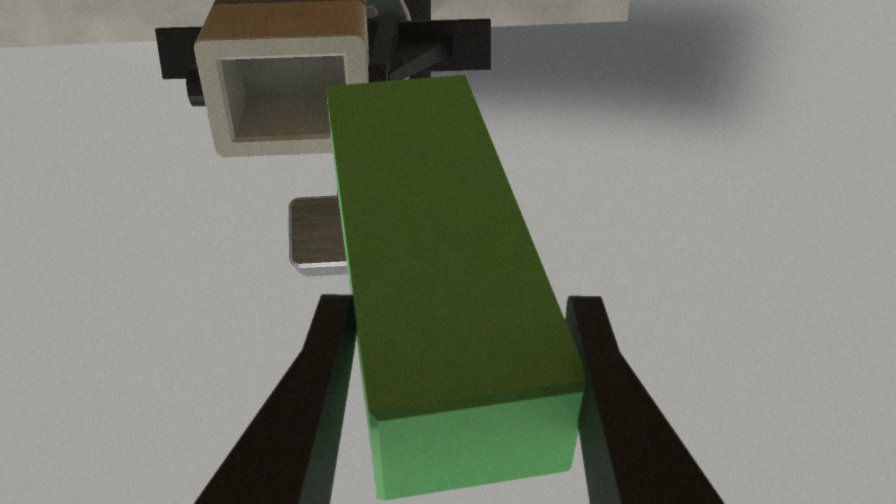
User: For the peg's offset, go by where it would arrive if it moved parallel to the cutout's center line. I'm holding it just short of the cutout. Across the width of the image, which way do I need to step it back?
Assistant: To the left.

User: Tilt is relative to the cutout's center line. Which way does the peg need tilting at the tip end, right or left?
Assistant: Right

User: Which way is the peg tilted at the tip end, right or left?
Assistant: Left

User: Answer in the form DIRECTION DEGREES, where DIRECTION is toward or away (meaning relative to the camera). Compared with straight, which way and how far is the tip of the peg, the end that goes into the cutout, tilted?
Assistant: toward 4

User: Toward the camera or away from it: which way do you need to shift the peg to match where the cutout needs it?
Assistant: Away

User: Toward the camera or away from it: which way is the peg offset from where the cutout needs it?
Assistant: Toward
